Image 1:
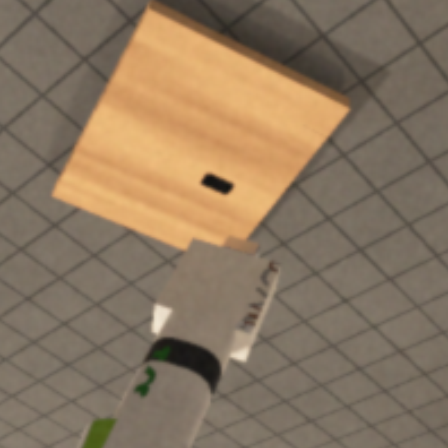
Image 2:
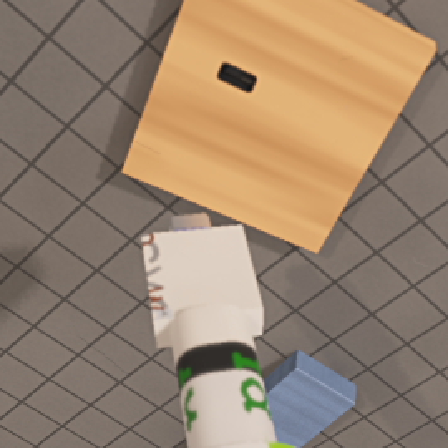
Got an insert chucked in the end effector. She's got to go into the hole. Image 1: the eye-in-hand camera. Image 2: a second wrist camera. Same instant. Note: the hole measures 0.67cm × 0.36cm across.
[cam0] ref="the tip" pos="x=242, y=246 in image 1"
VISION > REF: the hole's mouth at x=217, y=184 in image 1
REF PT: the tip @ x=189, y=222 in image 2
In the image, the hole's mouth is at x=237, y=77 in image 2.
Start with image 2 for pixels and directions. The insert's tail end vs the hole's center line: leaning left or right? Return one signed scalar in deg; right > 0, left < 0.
17
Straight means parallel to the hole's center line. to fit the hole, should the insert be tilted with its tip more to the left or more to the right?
right
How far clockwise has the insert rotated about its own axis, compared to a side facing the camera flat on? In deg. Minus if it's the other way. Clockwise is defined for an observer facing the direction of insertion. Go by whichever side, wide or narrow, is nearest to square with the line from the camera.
5
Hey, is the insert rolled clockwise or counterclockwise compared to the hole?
Counterclockwise
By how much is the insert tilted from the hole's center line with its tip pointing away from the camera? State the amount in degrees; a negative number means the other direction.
-2
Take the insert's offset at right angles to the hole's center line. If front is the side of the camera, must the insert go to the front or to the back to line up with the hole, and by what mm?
To the front, 12.4 mm.
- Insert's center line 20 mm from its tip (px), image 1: x=208, y=315
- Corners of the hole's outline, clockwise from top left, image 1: x=207, y=172, x=235, y=184, x=227, y=195, x=199, y=183
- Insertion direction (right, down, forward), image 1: [0.07, -0.76, 0.64]
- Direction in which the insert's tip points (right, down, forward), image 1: [0.33, -0.64, 0.69]
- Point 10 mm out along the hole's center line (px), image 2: x=230, y=103
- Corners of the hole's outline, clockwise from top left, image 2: x=223, y=61, x=257, y=77, x=250, y=93, x=216, y=77
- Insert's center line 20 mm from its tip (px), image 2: x=205, y=307
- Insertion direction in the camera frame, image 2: [0.02, -0.70, 0.72]
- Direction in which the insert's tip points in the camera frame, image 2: [-0.25, -0.76, 0.60]
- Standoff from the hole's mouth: 30.1 mm
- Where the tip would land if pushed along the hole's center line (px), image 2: x=213, y=132
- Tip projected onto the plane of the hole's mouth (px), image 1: x=246, y=142
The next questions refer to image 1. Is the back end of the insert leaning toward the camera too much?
Yes
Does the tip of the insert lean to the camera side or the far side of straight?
It leans to the far side, by 7°.
